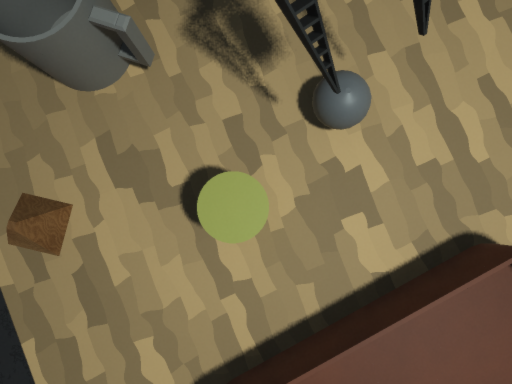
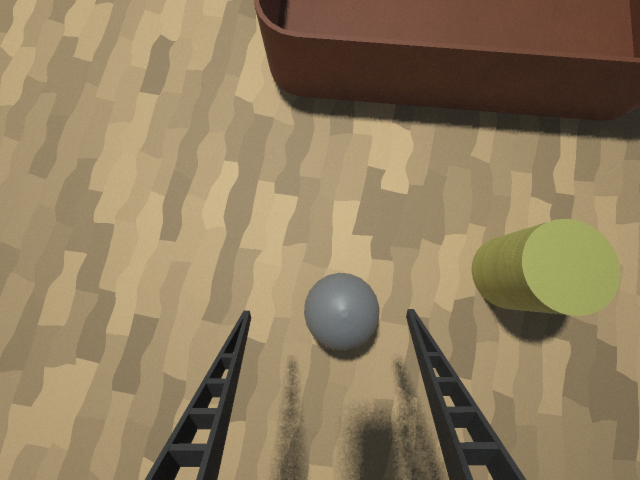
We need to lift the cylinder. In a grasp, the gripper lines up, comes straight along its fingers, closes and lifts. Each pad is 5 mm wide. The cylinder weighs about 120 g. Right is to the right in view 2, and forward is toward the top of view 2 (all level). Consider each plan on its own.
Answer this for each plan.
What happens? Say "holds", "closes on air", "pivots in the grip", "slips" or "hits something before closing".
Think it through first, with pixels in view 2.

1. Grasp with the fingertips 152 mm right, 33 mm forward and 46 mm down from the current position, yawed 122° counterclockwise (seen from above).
Open fingertips: [546, 204] and [622, 298]
Their height above the table: 48 mm
Way in: clear.
The fingers overlap it by 12 mm from their tips.
They meet a corner or a slope.
That's too steep for friction to hold.
Answer: slips

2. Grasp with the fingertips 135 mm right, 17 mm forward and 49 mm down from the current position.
Open fingertips: [497, 279] and [610, 278]
Their height above the table: 44 mm
Way in: clear.
The fingers overlap it by 21 mm from their tips.
Width at the pads: 52 mm
Once gripped, the pads press on it about 15° from head-on.
Weight: about 120 g
Center of mass: [534, 269]
The pads can hold that.
Answer: holds

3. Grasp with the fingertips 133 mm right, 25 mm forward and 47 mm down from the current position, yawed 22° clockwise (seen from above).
Open fingertips: [495, 245] and [606, 285]
Their height above the table: 46 mm
Way in: clear.
The fingers overlap it by 18 mm from their tips.
Width at the pads: 53 mm
Once gripped, the pads press on it head-on.
Weight: about 120 g
Center of mass: [534, 269]
The pads can hold that.
Answer: holds

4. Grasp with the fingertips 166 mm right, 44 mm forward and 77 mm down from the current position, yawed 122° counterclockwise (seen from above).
Open fingertips: [533, 201] and [596, 281]
Their height above the table: 17 mm
Way in: clear.
Between the pads: nothing. They close 12 mm to the side of it.
Answer: closes on air

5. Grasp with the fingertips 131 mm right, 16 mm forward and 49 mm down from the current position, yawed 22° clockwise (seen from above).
Open fingertips: [493, 259] and [604, 300]
Their height above the table: 45 mm
Way in: clear.
The fingers overlap it by 21 mm from their tips.
Width at the pads: 51 mm
Once gripped, the pads press on it about 15° from head-on.
Weight: about 120 g
Center of mass: [534, 269]
The pads can hold that.
Answer: holds

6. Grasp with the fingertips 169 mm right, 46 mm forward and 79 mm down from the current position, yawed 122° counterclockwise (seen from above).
Open fingertips: [534, 200] and [596, 278]
Their height above the table: 14 mm
Way in: clear.
Between the pads: nothing. They close 18 mm to the side of it.
Answer: closes on air

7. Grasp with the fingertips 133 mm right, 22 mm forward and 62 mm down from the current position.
Open fingertips: [482, 271] and [587, 270]
Their height above the table: 32 mm
Way in: clear.
The fingers overlap it by 36 mm from their tips.
Width at the pads: 53 mm
Once gripped, the pads press on it head-on.
Weight: about 120 g
Center of mass: [534, 269]
The pads can hold that.
Answer: holds

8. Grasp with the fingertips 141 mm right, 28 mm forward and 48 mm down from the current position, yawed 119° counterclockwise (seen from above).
Open fingertips: [528, 213] and [598, 310]
Their height above the table: 46 mm
Way in: clear.
The fingers overlap it by 19 mm from their tips.
Width at the pads: 52 mm
Once gripped, the pads press on it about 10° from head-on.
Weight: about 120 g
Center of mass: [534, 269]
The pads can hold that.
Answer: holds
